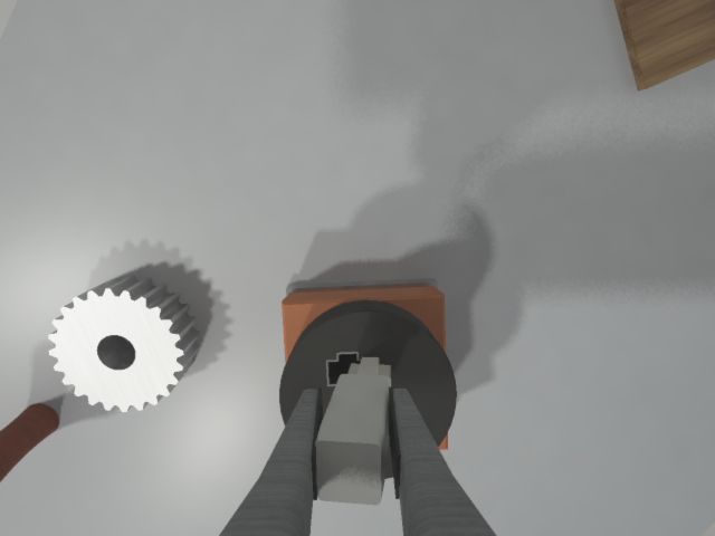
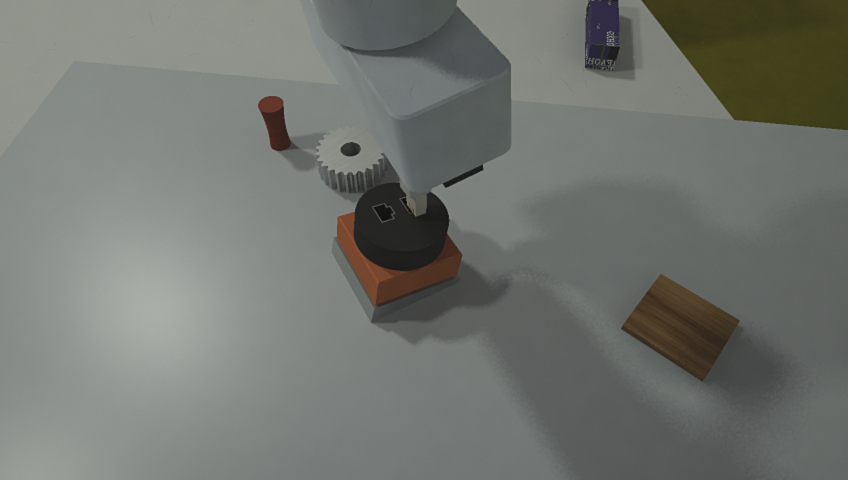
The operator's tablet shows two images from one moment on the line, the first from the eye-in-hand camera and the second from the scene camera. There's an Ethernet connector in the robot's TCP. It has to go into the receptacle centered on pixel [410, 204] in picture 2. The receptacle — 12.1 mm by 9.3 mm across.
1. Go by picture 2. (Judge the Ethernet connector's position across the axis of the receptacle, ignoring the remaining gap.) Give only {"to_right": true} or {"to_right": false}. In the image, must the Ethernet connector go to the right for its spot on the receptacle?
{"to_right": false}
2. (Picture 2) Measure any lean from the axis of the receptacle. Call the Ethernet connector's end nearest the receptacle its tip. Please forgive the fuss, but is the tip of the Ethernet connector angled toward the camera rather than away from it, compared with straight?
Yes
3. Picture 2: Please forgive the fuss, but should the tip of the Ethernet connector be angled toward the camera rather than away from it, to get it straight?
No
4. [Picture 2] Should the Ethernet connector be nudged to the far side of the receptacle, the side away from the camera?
Yes
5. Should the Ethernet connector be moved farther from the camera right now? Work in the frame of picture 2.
Yes
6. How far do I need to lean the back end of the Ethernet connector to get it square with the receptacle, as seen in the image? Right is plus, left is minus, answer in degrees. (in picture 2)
9°
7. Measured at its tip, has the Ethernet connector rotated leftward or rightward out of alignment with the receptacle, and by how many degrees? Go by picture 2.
Rightward, 9°
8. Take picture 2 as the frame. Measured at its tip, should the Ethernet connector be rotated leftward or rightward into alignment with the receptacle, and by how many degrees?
Leftward, 9°
